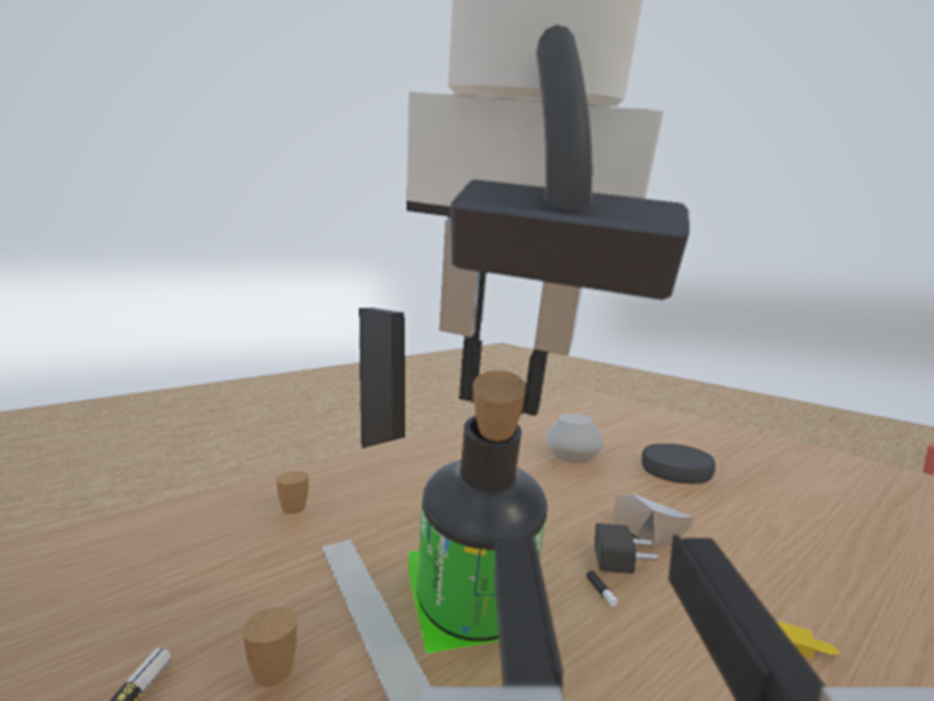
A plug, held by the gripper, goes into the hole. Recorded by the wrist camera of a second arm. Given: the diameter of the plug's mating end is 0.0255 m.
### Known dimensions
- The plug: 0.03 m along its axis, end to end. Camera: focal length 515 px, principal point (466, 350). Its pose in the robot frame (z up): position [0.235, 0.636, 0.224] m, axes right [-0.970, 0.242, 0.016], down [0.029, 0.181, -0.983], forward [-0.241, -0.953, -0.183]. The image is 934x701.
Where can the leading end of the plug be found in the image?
(497, 428)
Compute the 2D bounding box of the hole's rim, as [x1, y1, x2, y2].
[469, 415, 516, 441]
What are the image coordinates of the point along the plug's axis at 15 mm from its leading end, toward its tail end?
(498, 407)
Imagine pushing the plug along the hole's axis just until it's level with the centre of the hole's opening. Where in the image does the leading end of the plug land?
(496, 431)
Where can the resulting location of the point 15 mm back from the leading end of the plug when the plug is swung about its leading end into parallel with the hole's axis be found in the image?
(499, 404)
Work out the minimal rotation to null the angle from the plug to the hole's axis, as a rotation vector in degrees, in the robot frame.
[9, -6, 2]
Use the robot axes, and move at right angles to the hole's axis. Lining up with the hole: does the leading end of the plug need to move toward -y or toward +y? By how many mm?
3 mm -y
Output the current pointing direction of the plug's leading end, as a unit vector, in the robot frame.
[-0.11, -0.40, -0.91]
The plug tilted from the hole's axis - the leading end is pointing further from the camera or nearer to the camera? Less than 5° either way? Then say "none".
Further
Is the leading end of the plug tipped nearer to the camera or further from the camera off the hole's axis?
Further
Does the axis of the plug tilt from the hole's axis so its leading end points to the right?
Yes
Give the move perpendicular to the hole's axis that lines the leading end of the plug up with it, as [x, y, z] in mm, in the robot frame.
[1.2, -3.2, 0.8]
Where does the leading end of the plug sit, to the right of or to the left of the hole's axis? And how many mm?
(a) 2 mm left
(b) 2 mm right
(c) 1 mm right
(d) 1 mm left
b
